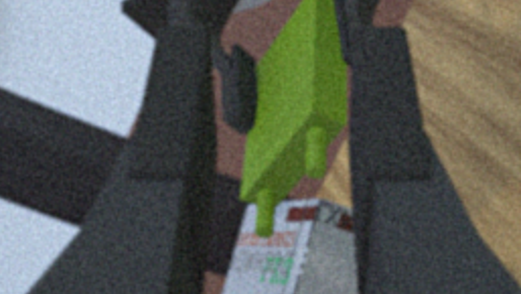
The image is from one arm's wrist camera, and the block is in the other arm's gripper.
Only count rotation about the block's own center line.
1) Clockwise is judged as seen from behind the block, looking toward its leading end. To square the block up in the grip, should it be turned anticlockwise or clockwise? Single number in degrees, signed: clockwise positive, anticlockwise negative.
-26
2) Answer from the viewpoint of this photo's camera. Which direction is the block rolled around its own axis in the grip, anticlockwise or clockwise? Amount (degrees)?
Anticlockwise, 26 degrees
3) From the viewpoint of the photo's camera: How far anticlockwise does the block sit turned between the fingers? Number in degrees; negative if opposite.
26
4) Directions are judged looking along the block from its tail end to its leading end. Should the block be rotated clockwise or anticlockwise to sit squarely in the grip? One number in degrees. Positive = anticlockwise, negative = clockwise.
26
